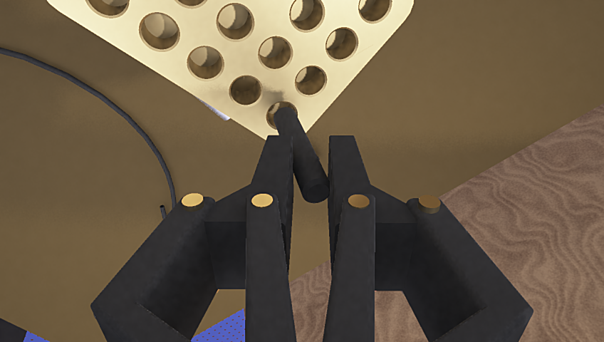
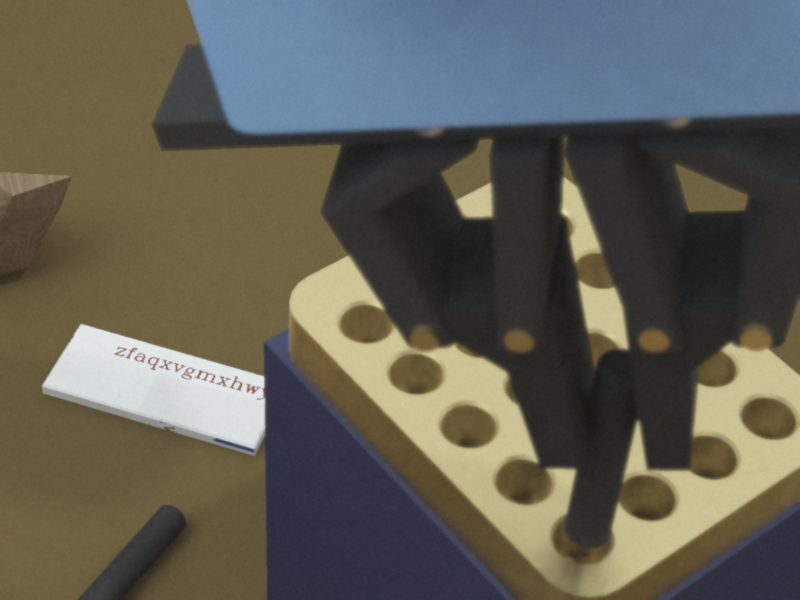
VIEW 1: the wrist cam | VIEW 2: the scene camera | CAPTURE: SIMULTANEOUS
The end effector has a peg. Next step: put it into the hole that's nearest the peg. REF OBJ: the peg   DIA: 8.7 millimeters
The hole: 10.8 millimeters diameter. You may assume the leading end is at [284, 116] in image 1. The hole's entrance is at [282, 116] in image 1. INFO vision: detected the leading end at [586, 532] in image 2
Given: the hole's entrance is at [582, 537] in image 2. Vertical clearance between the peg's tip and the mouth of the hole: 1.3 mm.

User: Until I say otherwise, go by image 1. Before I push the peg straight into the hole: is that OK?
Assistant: Yes. It's lined up and straight, so push it straight in.
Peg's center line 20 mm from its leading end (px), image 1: [296, 143]
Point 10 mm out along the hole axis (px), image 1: [287, 128]
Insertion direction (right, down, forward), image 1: [-0.23, -0.56, 0.80]
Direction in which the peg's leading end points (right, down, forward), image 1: [-0.23, -0.56, 0.80]
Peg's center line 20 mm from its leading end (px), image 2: [601, 466]
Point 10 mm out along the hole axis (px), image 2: [589, 505]
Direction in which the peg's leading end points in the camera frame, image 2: [-0.05, 0.68, 0.73]
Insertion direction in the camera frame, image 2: [-0.05, 0.68, 0.73]
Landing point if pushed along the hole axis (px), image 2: [586, 536]
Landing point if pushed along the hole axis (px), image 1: [283, 114]
